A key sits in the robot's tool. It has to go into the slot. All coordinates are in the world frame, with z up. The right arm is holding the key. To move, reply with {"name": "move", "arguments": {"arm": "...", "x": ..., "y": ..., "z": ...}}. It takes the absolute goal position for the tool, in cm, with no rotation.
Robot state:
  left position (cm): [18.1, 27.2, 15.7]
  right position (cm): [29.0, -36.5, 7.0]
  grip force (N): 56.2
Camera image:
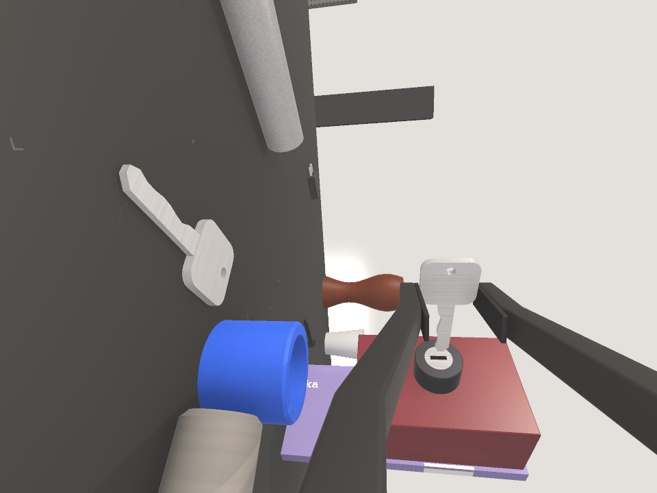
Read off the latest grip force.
56.2 N
